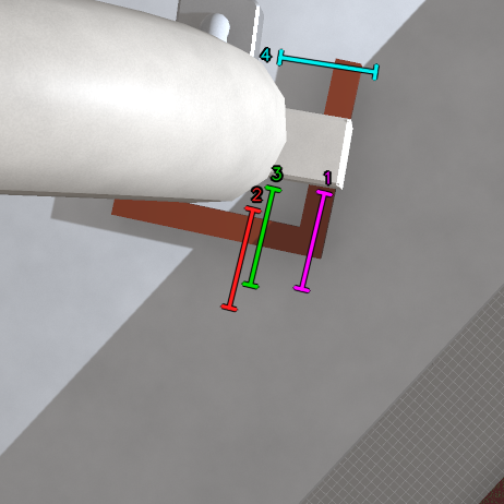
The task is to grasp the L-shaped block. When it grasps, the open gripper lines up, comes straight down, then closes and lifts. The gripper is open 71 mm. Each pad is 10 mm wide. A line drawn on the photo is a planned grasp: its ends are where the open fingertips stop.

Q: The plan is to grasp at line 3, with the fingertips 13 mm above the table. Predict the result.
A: It's held firmly, and lifts cleanly.
